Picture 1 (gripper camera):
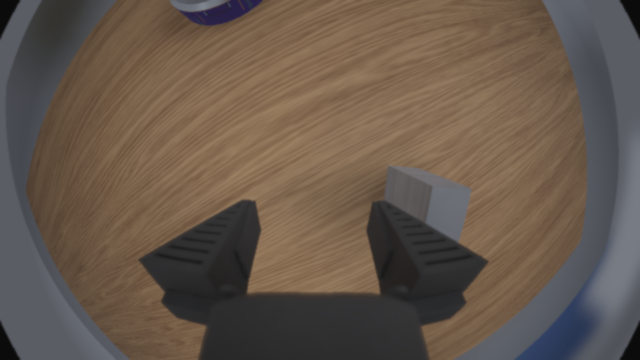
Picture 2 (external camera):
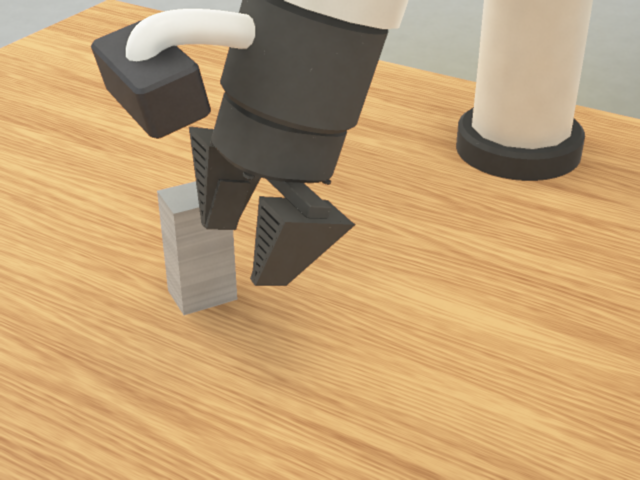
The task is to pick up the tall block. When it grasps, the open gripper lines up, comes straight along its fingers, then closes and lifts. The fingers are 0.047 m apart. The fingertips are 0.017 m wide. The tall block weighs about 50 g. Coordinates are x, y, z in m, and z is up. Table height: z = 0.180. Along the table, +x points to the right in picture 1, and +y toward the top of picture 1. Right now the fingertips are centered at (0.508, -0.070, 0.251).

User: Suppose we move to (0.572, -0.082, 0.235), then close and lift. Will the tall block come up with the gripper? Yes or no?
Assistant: Yes

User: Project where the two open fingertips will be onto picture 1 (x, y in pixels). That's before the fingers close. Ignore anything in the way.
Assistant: (391, 224) and (460, 219)

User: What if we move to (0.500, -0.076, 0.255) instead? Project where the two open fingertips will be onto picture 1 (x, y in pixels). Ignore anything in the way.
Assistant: (240, 230) and (351, 232)

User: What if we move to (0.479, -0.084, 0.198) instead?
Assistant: (238, 205) and (305, 206)
